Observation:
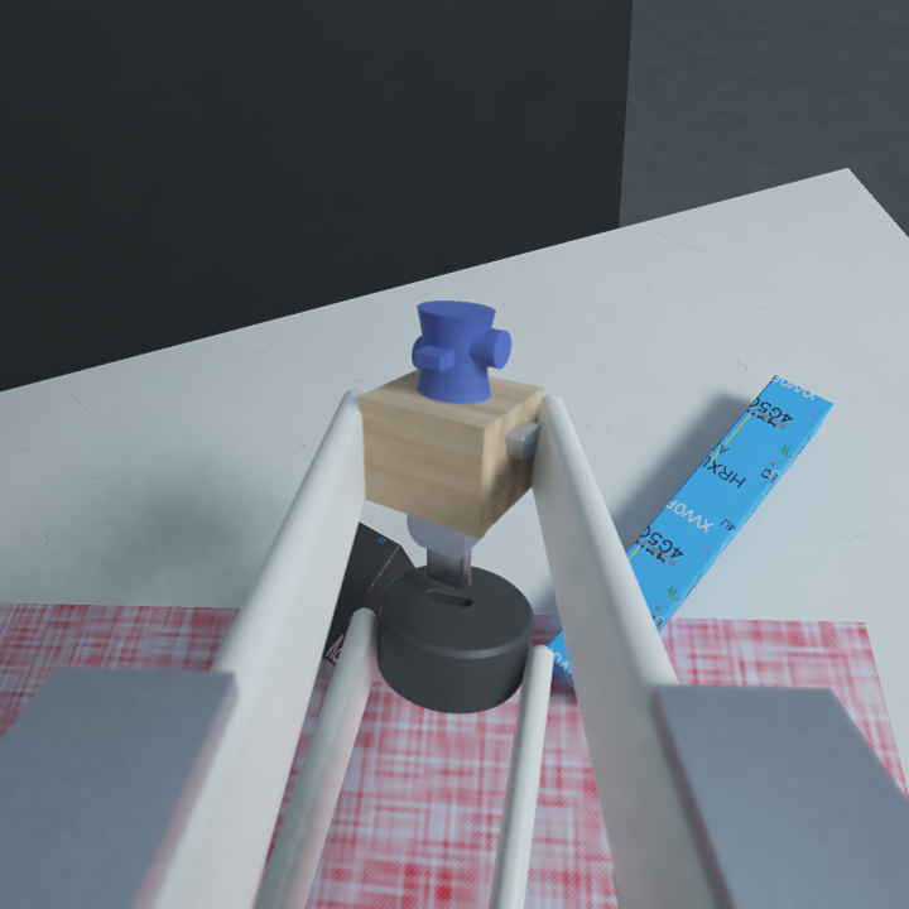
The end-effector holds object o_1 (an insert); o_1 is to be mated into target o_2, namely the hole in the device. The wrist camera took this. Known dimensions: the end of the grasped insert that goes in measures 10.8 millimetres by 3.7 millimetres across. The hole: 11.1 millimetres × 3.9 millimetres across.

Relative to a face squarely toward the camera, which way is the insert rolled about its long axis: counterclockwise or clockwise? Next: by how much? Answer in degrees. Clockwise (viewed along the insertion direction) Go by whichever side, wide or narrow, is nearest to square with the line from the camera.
30 degrees clockwise

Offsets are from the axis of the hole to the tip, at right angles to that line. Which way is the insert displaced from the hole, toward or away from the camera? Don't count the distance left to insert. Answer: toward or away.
toward

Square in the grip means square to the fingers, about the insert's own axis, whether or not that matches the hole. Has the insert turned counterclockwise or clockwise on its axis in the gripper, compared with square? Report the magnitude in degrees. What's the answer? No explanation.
30 degrees clockwise

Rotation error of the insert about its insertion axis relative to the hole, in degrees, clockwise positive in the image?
+20

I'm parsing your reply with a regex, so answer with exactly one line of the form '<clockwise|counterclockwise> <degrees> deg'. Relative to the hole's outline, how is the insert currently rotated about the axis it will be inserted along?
clockwise 20 deg

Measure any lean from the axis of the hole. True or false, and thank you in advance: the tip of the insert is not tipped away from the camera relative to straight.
False

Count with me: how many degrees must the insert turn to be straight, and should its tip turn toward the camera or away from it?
4 degrees, toward the camera.

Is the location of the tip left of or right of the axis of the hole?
left

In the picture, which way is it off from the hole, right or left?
left

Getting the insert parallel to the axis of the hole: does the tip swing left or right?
left

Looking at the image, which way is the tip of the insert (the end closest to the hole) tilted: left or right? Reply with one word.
right
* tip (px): (448, 579)
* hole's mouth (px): (448, 597)
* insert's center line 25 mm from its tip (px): (450, 481)
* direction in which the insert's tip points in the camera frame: [-0.03, 0.90, 0.43]
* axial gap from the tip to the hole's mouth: 6.9 mm
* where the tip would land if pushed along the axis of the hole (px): (444, 605)
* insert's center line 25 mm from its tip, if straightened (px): (460, 479)
